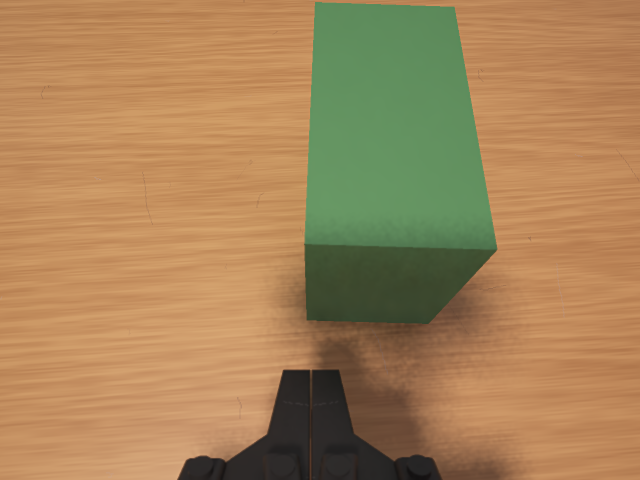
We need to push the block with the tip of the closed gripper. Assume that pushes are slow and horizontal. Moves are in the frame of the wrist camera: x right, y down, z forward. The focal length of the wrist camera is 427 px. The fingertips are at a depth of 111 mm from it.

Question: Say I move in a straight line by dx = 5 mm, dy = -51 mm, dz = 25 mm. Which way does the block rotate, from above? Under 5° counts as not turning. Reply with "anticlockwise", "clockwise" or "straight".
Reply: clockwise

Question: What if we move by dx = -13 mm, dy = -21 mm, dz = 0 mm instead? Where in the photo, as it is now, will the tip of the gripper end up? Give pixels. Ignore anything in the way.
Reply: [260, 304]

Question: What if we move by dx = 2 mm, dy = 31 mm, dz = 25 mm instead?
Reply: [318, 456]

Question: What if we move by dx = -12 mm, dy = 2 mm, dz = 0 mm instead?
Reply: [264, 391]

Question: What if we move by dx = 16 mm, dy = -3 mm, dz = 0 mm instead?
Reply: [373, 372]
